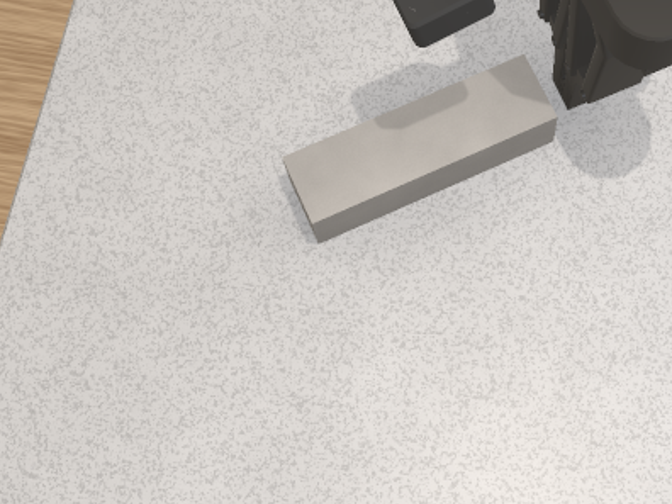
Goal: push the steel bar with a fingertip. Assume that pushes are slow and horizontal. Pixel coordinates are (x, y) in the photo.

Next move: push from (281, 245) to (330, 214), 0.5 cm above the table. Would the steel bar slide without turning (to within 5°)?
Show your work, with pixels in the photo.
In the photo, it goes mostly right.
The center of mass is at (421, 149). Projected to the push's height, it's at (421, 157).
The push's line passes through the center of mass.
Pushing right, through the center of mass, slides it with almost no turn.
Answer: Yes
